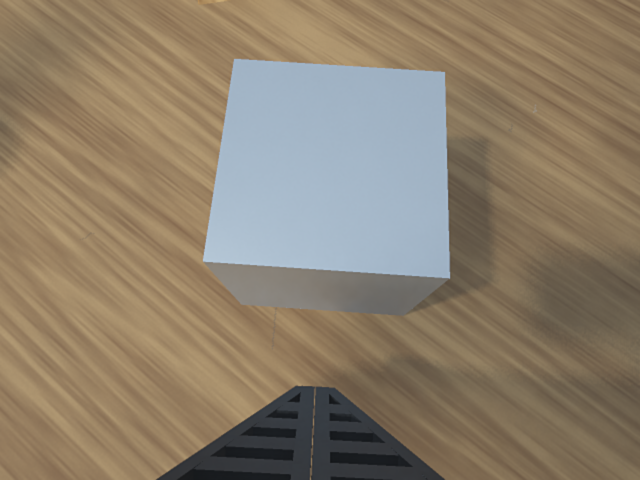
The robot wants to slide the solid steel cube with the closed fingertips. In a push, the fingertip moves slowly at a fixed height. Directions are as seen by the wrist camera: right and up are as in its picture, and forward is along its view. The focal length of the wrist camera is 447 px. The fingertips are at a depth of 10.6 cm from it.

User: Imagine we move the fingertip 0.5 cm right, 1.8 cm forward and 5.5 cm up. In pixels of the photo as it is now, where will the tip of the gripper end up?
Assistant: (332, 192)

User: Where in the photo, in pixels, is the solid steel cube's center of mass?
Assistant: (329, 203)

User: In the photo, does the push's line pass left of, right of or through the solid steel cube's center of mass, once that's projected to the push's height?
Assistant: Through it

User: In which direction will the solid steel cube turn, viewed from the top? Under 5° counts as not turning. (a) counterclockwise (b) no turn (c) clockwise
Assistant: b

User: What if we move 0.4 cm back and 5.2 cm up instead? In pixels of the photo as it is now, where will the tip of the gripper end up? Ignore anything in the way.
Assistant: (313, 198)
